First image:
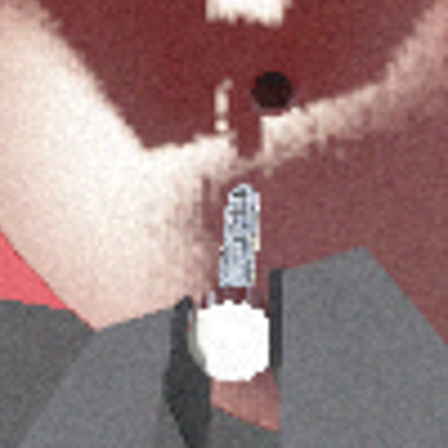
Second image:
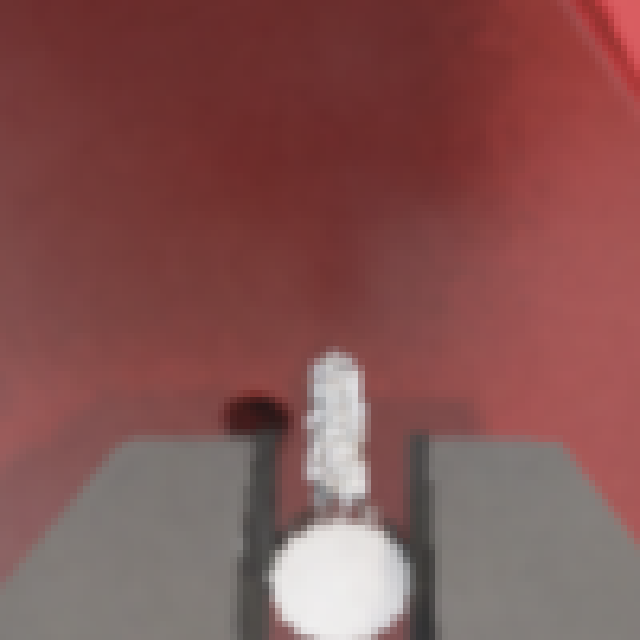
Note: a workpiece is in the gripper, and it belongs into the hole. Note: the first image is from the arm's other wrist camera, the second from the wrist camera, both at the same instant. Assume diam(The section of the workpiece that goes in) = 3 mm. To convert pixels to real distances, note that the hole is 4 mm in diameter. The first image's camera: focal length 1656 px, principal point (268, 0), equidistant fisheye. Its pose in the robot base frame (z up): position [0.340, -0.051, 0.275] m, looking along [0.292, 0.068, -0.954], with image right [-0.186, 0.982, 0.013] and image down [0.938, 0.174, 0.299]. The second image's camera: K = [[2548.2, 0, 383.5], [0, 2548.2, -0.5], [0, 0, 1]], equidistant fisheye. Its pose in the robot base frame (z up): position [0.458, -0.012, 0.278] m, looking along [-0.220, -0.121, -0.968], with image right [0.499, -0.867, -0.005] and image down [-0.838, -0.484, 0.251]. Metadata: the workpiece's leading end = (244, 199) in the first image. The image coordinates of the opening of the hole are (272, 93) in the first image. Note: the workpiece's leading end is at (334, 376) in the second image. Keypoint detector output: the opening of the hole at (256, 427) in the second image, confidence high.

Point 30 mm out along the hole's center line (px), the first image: (278, 226)
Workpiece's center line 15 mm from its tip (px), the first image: (237, 271)
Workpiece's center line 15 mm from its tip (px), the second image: (337, 481)
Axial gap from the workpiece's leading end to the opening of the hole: 6.9 mm
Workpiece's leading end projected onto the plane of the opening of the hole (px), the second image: (337, 333)
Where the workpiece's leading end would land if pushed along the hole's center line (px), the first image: (244, 169)
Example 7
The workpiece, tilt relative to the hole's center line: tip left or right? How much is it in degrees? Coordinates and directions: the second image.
2 deg left
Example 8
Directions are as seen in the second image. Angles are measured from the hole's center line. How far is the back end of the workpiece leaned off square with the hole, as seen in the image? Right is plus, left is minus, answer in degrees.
2°
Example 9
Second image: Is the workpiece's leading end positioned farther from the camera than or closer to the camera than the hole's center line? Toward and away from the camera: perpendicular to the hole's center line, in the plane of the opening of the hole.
Closer
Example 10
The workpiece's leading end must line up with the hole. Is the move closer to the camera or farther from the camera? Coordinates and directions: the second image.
Farther
